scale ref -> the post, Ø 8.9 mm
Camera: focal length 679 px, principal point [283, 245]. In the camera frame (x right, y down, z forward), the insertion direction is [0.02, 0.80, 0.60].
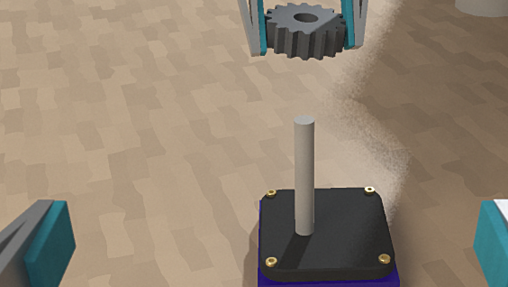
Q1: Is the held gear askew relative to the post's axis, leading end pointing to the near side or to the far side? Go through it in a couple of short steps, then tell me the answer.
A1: If it were straight, the held gear would be seen about 70° from end-on
It's seen about 67° from end-on
Its upper end leans 70 - 67 = 3° to the near side, so its leading end points to the far side
So: far side
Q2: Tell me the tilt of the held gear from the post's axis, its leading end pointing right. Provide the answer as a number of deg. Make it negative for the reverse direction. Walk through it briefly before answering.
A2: Leading end at [303, 43]
10 mm back along its center line: [305, 18]
If it were straight, that would be at [303, 17]
The difference has a component of 2.5 px right
At about 2.59 px/mm, that's 2.5 / 2.59 = 1.0 mm
Its upper end leans asin(1.0 / 10) = 6° that way, so its leading end points left
So: -6
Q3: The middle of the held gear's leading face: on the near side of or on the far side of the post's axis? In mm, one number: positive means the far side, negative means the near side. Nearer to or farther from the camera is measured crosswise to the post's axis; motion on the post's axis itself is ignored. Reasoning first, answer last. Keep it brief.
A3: Leading end at [303, 43], post at [304, 119]
Gap along the axis ≈ 32.7 mm
Pushed straight on, it lands at [303, 118]
Its miss has a component of 0.8 px to the far side
Scale that way ≈ 1.07 px/mm
Offset = 0.8 / 1.07 = 0.7 mm
So: 0.7
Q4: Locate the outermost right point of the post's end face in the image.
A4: [314, 119]
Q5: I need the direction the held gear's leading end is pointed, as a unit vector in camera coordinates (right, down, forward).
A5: [-0.07, 0.77, 0.63]
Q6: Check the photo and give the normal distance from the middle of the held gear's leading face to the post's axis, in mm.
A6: 0.8 mm
